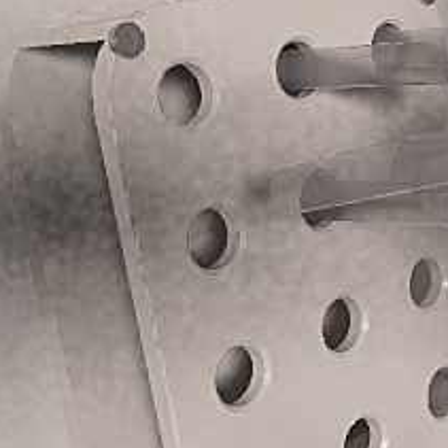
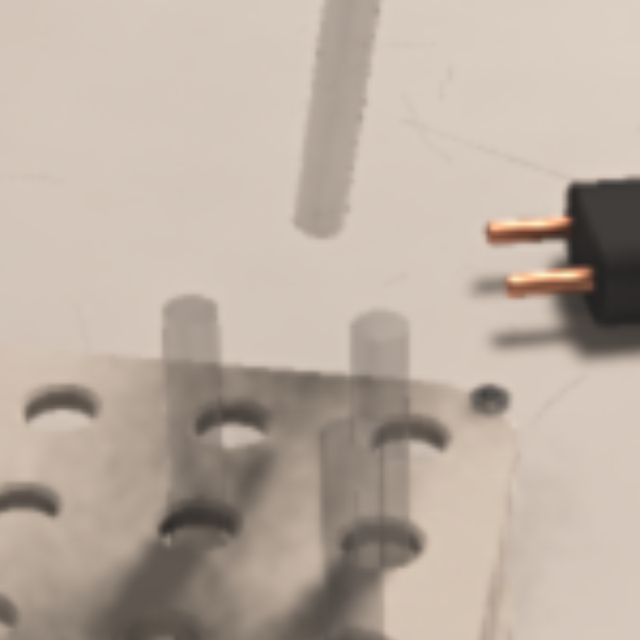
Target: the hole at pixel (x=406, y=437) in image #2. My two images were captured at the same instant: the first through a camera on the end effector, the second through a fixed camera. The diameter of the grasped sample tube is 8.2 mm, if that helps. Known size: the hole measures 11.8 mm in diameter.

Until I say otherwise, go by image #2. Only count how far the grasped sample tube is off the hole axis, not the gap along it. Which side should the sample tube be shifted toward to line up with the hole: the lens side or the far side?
the lens side
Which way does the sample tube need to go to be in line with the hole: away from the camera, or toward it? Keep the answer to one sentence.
It needs to go toward the camera.
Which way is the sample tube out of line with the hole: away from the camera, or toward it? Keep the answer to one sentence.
It is out of line away from the camera.
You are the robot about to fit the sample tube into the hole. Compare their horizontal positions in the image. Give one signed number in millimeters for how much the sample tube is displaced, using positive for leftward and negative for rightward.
+14 mm
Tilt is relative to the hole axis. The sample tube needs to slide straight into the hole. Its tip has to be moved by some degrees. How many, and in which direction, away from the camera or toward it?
8 degrees, toward the camera.
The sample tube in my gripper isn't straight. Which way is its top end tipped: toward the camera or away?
Toward the camera.
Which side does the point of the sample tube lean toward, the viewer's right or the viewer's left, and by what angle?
The viewer's left, 7°
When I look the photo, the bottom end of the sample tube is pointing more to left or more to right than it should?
left
